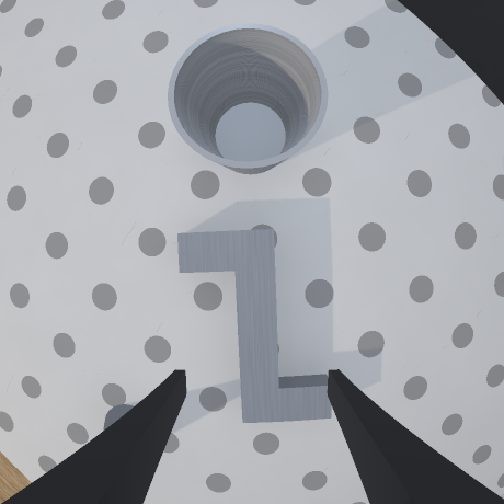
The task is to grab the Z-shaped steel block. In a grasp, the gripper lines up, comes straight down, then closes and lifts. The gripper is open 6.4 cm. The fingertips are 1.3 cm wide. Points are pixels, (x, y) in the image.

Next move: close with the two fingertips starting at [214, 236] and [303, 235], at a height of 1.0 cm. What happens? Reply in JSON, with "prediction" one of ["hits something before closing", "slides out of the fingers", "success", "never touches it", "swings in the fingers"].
{"prediction": "hits something before closing"}
